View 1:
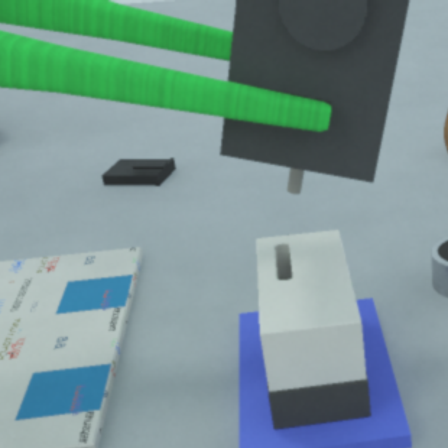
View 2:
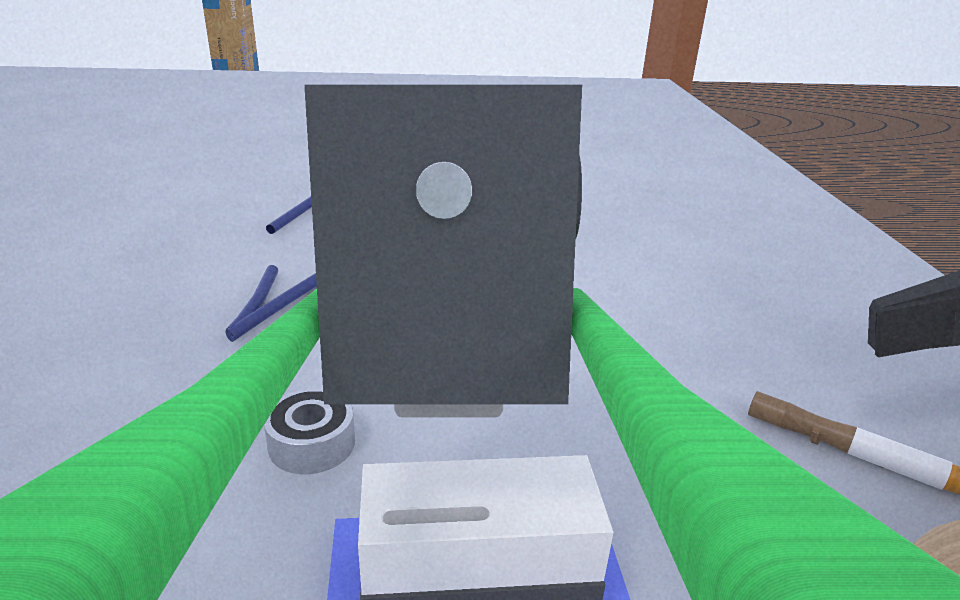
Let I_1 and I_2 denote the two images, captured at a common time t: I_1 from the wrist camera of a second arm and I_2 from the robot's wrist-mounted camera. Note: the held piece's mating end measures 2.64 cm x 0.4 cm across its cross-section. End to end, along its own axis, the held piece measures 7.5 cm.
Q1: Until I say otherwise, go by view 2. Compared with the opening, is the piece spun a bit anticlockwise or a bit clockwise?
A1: clockwise
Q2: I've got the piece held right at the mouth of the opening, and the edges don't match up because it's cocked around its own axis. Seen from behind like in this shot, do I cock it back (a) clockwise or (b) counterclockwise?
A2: b
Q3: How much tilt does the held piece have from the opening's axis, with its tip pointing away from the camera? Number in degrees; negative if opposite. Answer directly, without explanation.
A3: -15
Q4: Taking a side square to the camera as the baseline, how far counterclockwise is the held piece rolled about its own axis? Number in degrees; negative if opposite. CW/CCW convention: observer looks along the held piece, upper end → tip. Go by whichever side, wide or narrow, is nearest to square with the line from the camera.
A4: -2
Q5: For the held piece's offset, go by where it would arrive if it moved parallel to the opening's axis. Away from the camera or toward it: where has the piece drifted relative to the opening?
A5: Away from it
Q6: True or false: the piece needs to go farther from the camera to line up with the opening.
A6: False
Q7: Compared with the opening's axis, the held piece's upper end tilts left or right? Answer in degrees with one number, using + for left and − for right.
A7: 1
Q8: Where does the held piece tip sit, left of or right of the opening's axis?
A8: Right
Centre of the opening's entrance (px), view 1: (283, 260)
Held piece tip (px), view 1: (295, 179)
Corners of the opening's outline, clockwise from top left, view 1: (274, 243), (288, 242), (293, 278), (277, 280)
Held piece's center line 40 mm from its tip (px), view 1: (316, 38)
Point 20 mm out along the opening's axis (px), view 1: (275, 199)
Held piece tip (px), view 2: (448, 414)
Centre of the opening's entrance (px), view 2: (436, 514)
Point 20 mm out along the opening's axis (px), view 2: (437, 455)
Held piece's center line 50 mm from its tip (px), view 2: (447, 206)
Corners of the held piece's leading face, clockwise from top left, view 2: (398, 410), (499, 410), (500, 417), (397, 417)
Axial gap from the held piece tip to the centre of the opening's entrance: 2.68 cm
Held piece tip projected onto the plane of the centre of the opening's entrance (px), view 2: (447, 494)
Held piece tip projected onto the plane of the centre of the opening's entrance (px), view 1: (305, 262)
